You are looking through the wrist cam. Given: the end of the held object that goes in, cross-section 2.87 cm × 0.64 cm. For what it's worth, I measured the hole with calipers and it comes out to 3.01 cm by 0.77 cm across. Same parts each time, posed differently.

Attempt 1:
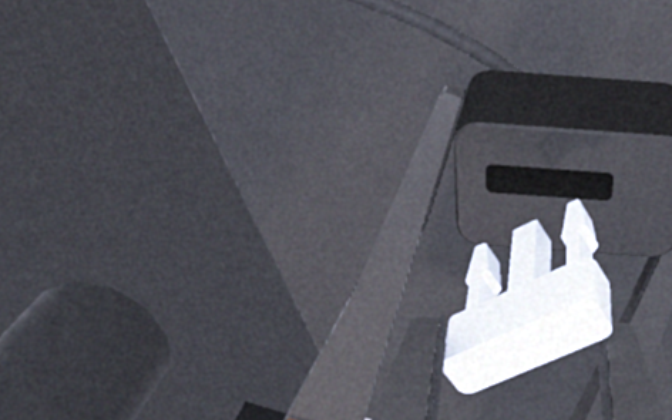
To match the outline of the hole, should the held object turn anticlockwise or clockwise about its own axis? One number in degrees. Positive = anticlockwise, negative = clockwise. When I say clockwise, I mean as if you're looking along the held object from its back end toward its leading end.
-32
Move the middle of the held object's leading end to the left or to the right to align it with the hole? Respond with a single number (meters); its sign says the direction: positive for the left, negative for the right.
-0.003
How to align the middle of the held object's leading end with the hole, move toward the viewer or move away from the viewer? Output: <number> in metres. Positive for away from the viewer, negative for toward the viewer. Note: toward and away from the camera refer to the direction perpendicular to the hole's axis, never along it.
0.001
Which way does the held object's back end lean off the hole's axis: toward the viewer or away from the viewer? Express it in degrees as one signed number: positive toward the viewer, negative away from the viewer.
3
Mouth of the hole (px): (549, 182)

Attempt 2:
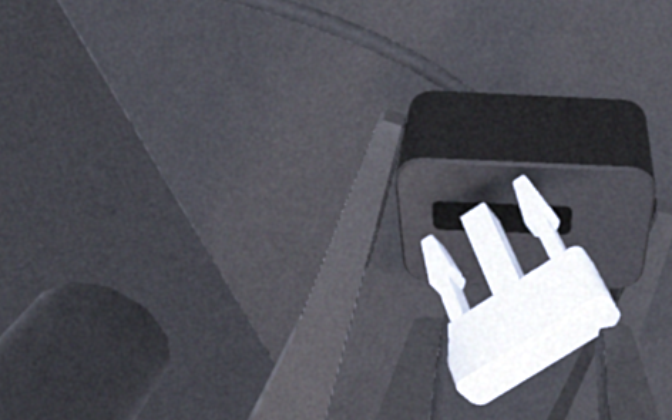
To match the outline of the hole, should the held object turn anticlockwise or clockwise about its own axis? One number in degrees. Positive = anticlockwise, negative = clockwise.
-30
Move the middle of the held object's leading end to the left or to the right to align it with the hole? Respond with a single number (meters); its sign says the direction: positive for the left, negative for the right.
-0.005
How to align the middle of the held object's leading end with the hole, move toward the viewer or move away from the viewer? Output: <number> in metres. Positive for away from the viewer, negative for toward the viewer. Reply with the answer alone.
0.003
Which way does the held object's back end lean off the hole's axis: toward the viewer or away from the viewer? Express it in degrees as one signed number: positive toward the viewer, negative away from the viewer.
-2
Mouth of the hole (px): (502, 218)

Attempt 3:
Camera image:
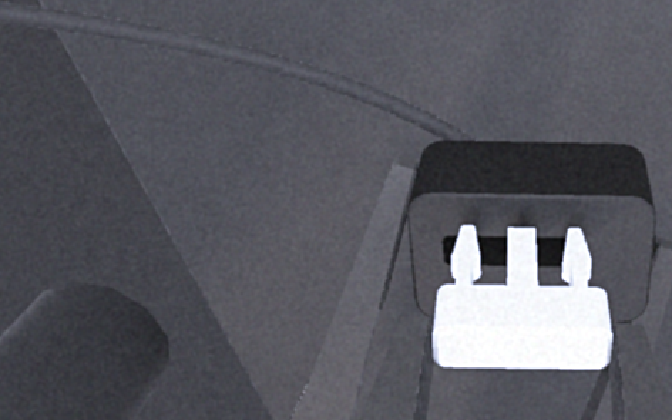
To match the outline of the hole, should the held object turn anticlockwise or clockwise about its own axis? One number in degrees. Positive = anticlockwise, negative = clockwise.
2
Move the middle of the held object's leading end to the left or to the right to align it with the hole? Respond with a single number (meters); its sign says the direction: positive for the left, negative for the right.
0.002
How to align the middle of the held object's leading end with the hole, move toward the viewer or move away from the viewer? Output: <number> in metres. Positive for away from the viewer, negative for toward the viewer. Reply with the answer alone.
0.005
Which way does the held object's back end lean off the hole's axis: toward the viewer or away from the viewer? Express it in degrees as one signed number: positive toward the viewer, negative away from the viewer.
0
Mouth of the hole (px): (510, 251)

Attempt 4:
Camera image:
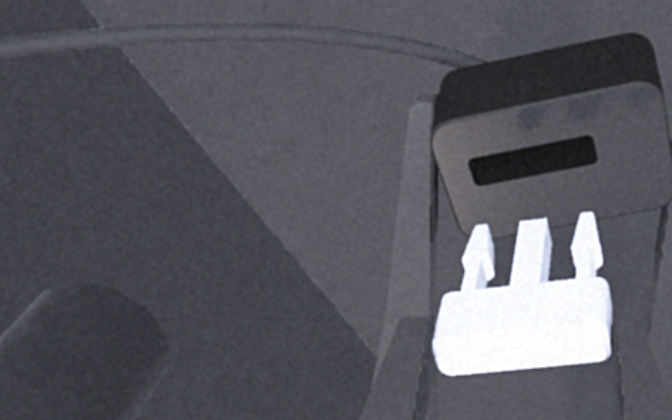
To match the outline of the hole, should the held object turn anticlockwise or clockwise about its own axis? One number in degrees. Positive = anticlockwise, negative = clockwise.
2
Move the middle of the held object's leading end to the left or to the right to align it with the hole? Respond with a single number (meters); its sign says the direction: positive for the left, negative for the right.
0.001
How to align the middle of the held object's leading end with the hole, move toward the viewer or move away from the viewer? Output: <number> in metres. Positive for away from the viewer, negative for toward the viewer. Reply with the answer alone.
-0.003
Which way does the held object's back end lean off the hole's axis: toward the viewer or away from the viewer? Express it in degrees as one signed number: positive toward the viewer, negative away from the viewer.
1
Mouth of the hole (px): (532, 161)

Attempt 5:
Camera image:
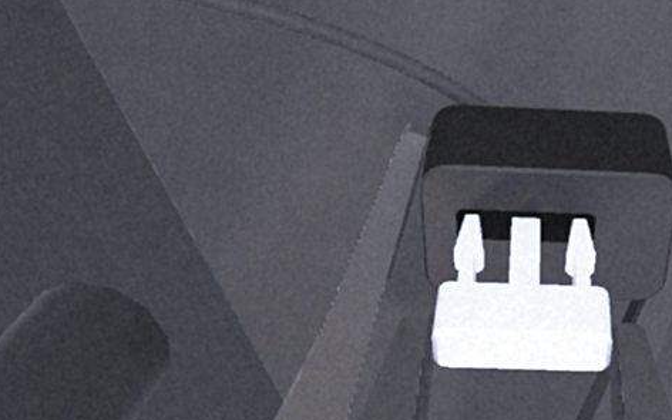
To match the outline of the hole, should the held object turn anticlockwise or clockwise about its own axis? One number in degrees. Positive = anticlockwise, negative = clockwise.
0
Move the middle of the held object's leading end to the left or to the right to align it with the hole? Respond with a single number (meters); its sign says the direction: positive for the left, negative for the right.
0.000
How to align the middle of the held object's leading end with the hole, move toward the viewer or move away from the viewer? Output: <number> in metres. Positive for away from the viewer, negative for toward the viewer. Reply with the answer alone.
0.000
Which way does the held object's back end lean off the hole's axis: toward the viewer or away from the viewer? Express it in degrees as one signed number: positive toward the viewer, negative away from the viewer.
0
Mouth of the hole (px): (525, 226)

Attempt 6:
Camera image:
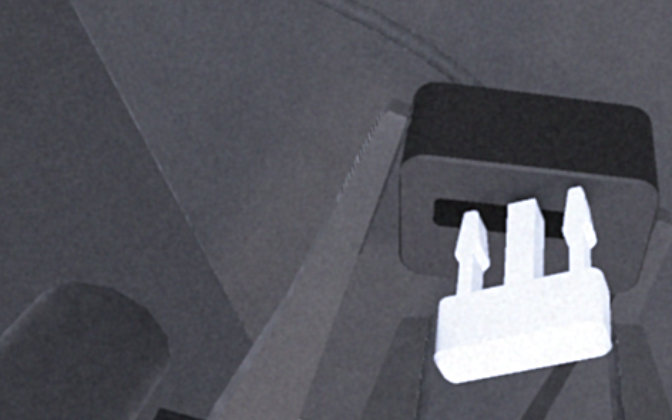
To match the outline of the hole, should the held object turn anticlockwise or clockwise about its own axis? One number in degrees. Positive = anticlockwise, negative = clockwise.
-24
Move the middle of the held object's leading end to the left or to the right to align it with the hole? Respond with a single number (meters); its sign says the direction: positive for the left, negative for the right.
0.005
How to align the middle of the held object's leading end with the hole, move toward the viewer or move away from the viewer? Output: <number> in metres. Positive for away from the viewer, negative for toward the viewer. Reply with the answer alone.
0.003
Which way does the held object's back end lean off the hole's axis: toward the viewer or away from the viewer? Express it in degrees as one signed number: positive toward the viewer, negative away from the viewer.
-2
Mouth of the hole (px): (503, 219)

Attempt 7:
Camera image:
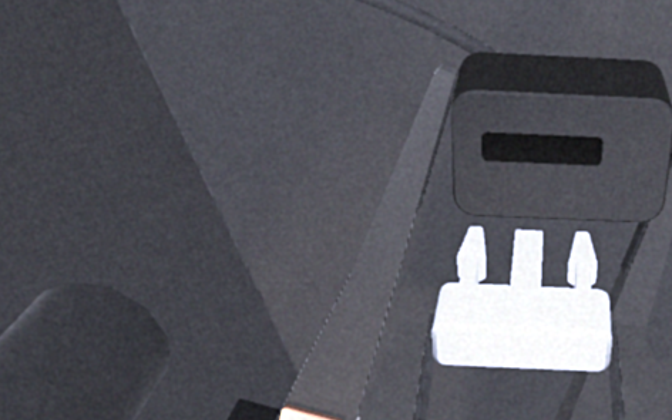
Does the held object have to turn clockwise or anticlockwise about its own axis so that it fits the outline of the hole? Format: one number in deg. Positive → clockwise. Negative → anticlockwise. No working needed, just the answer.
0
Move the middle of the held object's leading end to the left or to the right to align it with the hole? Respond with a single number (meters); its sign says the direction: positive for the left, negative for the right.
-0.003
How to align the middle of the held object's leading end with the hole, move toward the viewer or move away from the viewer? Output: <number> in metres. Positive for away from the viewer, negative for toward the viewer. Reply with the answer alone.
-0.005
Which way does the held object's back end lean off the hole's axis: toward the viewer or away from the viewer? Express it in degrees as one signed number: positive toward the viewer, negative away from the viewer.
1
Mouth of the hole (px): (542, 149)

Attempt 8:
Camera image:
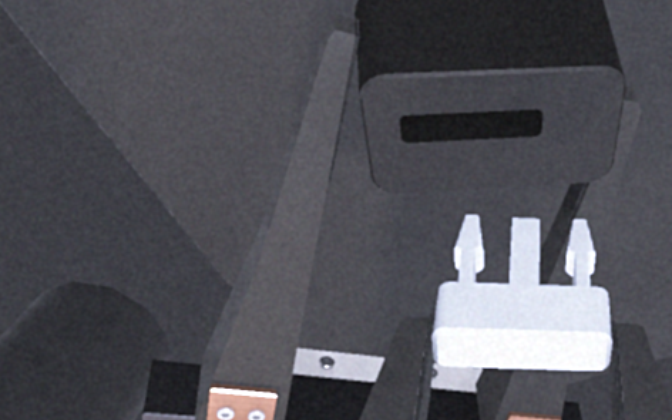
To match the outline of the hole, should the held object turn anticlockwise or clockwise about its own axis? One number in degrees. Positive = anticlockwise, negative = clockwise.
0
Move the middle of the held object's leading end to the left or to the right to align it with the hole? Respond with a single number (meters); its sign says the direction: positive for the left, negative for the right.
0.008
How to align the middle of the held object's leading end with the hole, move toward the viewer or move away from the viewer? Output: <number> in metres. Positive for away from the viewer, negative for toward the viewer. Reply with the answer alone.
-0.015
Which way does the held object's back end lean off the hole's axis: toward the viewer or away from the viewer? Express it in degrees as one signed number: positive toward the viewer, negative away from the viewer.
16
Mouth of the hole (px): (472, 126)
